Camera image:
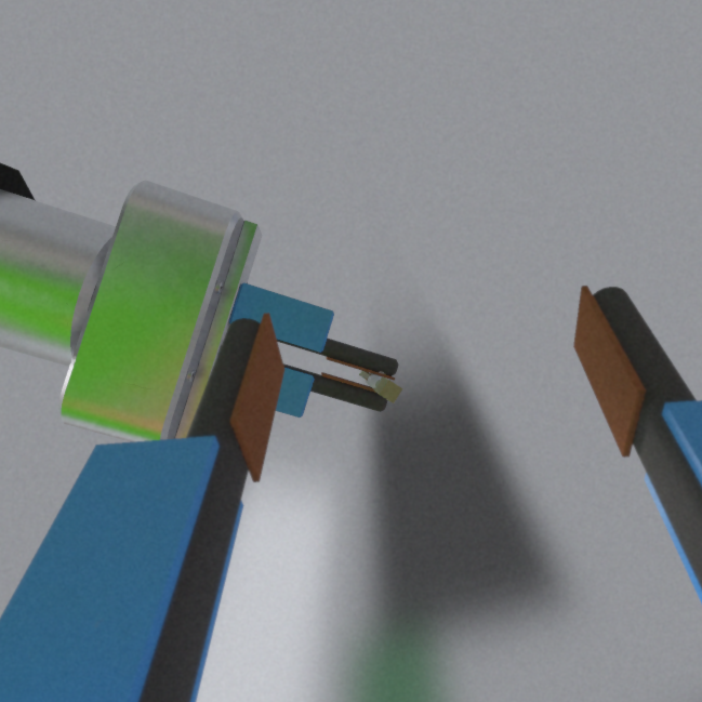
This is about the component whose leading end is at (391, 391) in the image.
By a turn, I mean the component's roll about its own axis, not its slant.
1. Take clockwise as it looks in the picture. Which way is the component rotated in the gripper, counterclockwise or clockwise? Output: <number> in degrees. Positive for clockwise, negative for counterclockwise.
16
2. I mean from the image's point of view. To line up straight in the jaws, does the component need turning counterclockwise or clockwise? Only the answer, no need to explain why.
Counterclockwise
